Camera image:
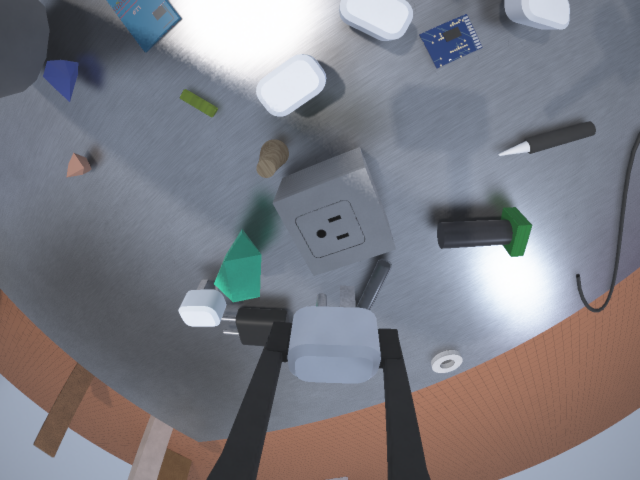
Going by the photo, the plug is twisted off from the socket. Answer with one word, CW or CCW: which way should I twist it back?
CCW
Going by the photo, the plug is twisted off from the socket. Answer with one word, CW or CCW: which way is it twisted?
CW
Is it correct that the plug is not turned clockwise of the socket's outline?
No
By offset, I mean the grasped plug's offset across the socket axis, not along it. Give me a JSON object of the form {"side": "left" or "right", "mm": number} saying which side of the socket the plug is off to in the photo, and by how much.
{"side": "right", "mm": 2.7}
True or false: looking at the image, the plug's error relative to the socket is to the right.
True
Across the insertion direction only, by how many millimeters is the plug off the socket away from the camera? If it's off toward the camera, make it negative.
+3.4 mm
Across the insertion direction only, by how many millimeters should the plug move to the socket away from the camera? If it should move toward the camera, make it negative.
-3.4 mm
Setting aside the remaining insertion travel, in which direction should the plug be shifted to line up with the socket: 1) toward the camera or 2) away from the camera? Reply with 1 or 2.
1
